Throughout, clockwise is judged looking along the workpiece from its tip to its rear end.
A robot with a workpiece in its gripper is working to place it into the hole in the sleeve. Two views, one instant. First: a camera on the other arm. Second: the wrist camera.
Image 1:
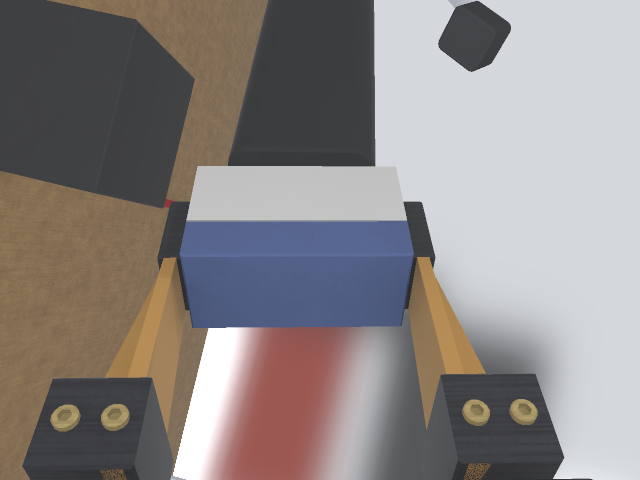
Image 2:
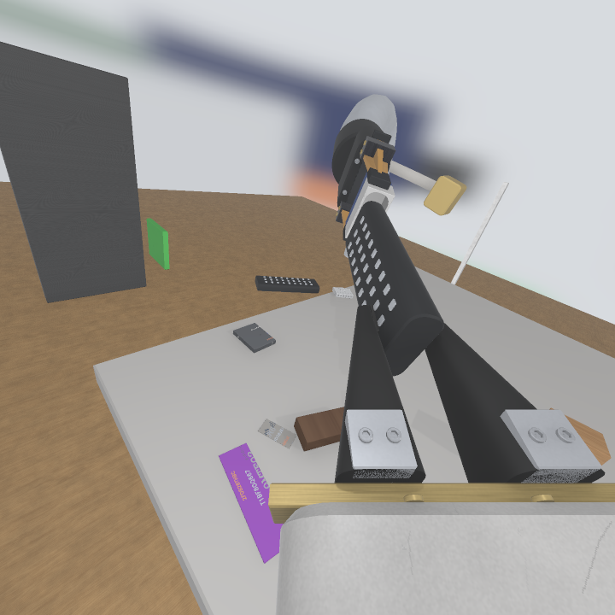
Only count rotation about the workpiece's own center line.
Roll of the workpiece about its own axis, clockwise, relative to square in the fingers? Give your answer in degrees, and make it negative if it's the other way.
-19

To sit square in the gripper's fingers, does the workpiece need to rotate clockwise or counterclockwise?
Clockwise

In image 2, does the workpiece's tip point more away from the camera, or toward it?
Away
